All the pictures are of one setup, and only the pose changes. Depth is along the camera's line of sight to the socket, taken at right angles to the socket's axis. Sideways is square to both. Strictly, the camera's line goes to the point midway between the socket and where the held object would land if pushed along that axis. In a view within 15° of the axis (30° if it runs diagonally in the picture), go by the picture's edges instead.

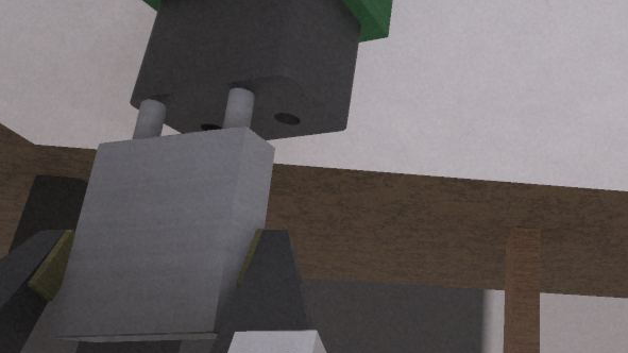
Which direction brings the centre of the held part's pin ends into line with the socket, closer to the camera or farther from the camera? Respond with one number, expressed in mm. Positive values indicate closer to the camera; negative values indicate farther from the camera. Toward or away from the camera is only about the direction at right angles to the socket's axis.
-10.7
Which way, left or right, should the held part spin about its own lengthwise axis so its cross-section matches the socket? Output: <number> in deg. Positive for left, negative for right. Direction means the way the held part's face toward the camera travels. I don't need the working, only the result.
+6
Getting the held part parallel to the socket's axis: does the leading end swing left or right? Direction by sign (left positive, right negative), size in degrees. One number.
-2
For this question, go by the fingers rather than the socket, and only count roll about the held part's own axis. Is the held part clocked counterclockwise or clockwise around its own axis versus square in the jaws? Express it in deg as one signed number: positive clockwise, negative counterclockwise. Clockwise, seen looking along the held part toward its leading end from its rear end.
-12
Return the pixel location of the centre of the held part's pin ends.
(197, 98)
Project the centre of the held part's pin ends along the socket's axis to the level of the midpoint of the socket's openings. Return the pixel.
(198, 95)

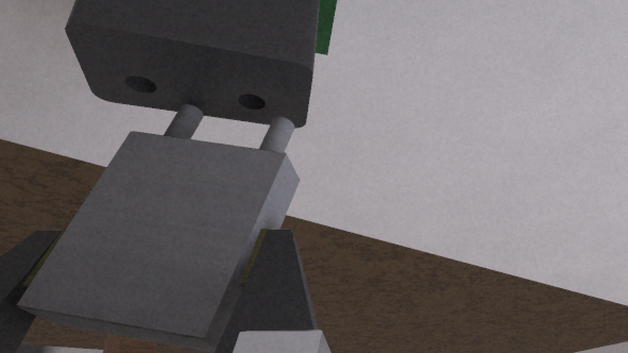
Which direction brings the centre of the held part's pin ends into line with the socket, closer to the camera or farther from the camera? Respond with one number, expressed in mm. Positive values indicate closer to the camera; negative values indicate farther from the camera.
+0.9
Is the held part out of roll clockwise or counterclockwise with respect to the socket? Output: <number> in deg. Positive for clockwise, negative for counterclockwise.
-21
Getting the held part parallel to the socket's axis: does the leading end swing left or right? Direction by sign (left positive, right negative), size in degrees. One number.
+14
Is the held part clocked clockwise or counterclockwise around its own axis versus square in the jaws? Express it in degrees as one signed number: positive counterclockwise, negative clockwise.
0
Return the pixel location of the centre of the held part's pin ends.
(238, 116)
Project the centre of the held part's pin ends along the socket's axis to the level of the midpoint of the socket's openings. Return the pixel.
(240, 105)
